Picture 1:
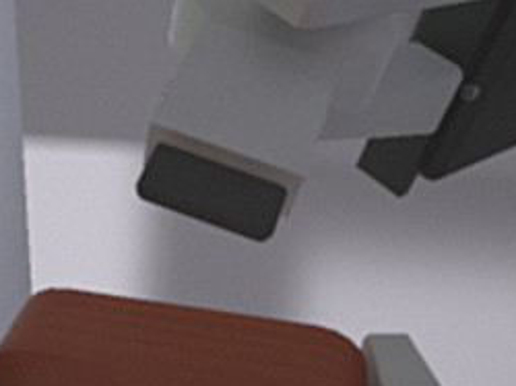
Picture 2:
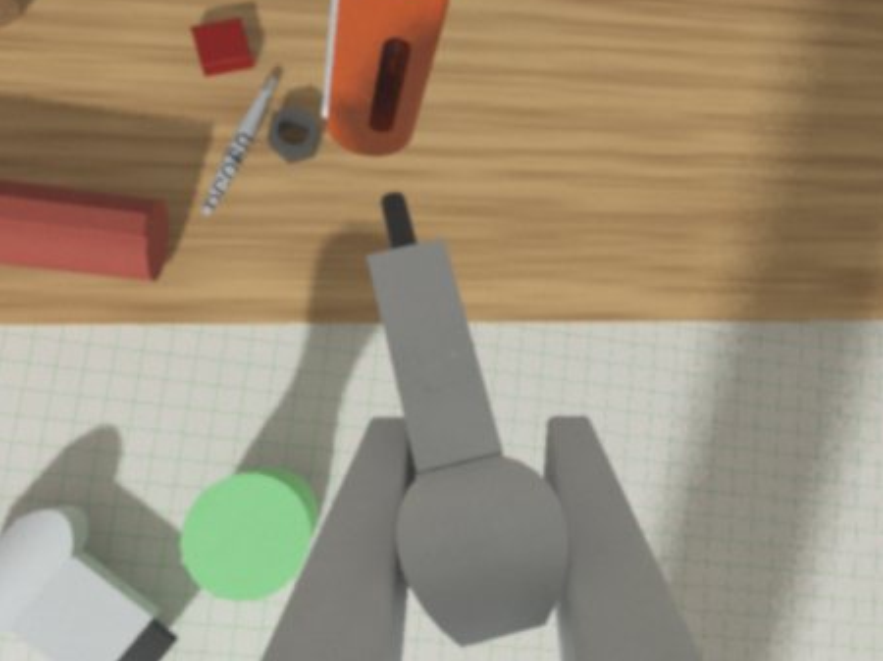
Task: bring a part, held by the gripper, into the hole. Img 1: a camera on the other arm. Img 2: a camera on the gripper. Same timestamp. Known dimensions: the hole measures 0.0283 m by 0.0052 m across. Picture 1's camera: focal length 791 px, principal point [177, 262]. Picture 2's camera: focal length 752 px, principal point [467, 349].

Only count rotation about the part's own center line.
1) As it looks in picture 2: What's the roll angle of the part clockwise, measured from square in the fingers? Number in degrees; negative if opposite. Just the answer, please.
1
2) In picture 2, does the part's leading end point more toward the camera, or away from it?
away
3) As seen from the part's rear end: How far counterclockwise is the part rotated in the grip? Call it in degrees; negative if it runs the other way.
-1
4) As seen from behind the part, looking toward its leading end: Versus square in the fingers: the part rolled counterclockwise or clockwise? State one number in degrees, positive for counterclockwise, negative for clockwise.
-1
